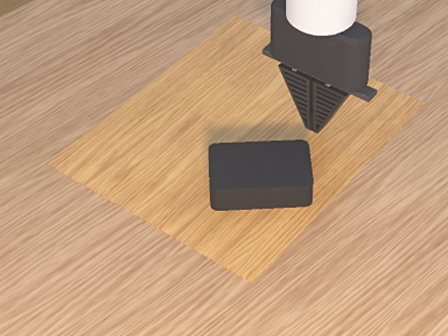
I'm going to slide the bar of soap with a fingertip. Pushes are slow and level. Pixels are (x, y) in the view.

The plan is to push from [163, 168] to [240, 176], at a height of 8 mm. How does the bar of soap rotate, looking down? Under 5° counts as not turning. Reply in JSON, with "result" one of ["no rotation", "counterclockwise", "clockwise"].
{"result": "no rotation"}
